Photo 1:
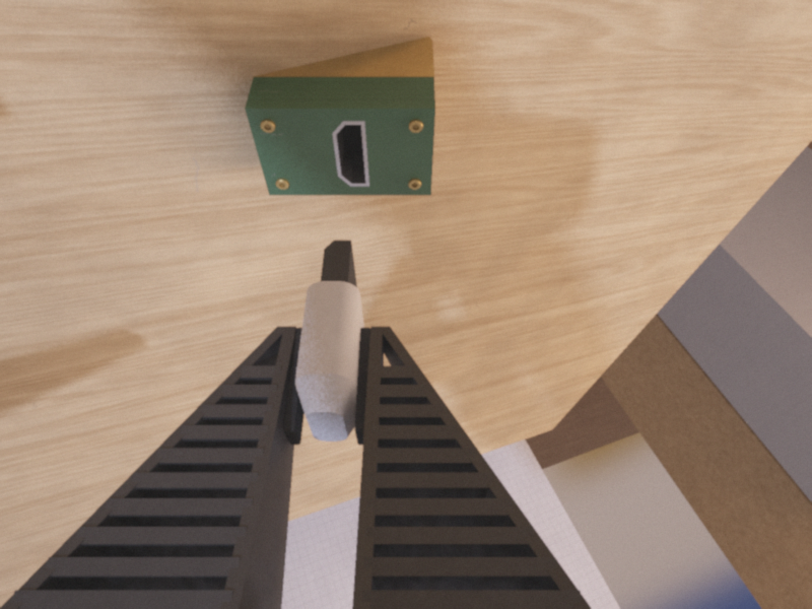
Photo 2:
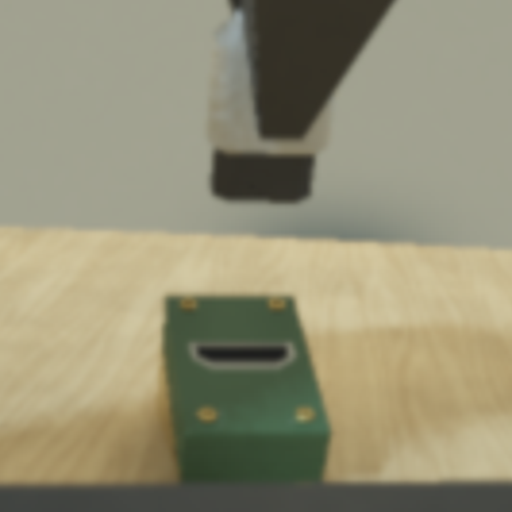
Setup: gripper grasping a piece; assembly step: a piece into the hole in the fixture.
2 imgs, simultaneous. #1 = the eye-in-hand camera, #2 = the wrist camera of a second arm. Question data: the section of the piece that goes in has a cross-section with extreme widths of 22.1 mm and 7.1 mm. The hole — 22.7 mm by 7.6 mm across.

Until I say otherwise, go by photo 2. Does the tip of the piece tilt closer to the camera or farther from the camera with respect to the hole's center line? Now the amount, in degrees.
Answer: 0 degrees
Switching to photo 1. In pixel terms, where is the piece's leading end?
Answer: (341, 267)
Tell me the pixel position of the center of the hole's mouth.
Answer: (351, 155)
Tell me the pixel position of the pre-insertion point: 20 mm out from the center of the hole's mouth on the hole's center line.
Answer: (347, 202)
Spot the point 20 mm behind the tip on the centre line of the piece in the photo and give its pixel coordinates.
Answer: (335, 333)
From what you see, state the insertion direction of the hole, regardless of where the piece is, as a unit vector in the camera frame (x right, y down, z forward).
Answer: [0.00, -0.82, 0.57]
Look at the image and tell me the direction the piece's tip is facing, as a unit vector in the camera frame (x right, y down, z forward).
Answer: [0.00, -0.82, 0.57]
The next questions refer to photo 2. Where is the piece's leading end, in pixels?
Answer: (261, 195)
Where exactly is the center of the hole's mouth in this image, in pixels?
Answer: (243, 354)
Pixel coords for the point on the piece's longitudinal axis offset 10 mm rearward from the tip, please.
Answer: (265, 155)
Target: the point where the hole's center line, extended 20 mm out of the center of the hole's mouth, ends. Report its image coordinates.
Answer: (251, 285)
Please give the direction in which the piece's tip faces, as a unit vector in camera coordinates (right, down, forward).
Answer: [-0.06, 0.81, 0.59]
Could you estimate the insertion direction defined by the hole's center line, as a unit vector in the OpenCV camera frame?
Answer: [-0.06, 0.81, 0.59]
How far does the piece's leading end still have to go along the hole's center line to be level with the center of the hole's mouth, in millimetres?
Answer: 44.3 mm
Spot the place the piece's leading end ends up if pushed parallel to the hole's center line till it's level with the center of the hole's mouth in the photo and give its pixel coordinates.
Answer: (242, 354)
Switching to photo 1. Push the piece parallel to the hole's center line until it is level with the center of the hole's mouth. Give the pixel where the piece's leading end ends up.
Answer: (351, 154)
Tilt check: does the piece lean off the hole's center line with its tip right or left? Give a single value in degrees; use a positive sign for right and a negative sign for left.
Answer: 0
